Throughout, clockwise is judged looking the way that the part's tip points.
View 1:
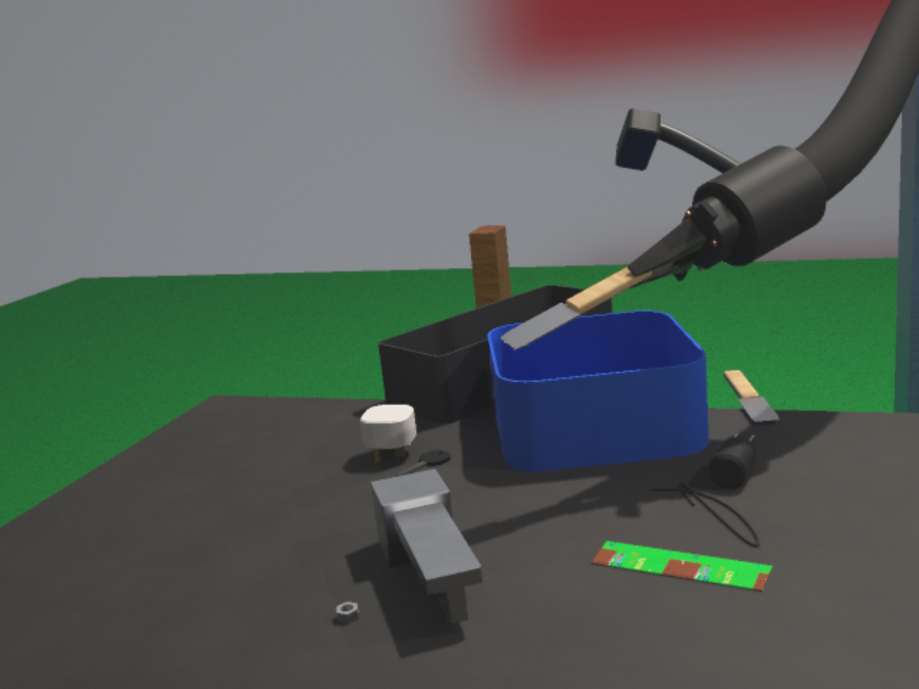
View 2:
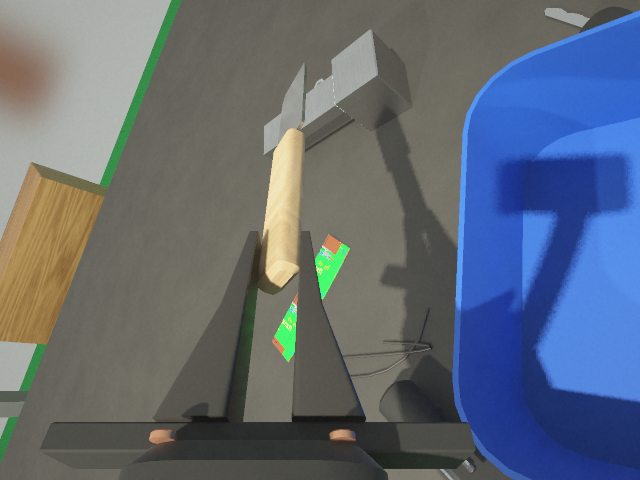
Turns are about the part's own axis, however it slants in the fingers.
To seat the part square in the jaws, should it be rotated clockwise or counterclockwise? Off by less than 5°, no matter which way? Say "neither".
Counterclockwise
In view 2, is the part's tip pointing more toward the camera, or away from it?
Away
